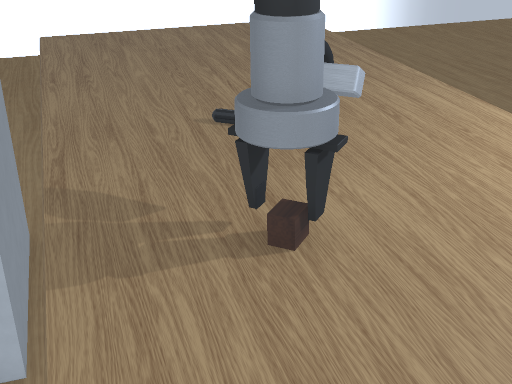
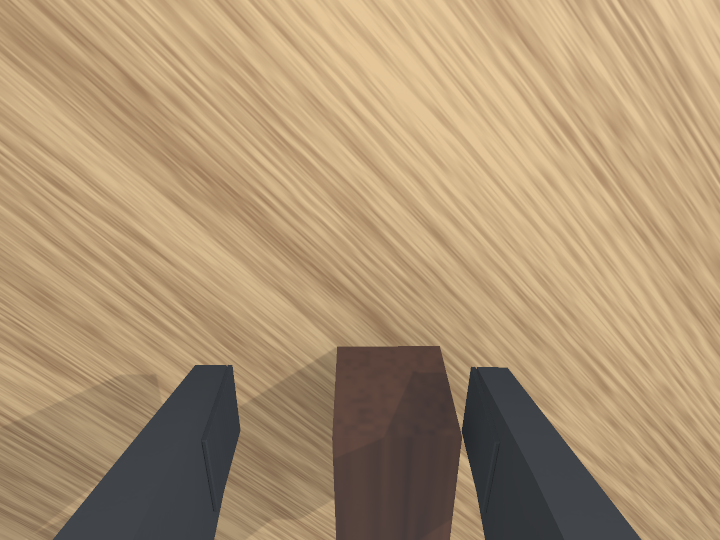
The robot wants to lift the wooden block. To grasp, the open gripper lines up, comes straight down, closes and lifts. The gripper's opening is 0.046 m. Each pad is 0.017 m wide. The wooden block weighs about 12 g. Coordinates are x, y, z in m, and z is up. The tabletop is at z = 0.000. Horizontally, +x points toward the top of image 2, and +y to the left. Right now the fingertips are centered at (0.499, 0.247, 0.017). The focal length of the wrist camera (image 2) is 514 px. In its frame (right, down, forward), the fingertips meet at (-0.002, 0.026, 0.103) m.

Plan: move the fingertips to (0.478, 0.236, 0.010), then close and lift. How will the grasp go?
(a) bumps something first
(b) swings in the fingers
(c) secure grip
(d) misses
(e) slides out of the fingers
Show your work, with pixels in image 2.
Open fingertips: (300, 447) and (498, 448)
Their height above the table: 0.010 m
Way in: clear.
The fingers overlap it by 0.018 m from their tips.
Width at the pads: 0.023 m
Once gripped, the pads press on it head-on.
Weight: about 12 g
Center of mass: (390, 440), 0.006 m horizontally from the middle of where it's gripped
The pads can hold that.
Answer: c

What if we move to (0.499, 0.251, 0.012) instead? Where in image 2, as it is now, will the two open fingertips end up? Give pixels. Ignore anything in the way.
(226, 380) and (445, 382)

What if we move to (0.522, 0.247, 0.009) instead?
(232, 275) and (469, 277)

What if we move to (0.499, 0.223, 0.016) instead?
(356, 393) and (581, 395)
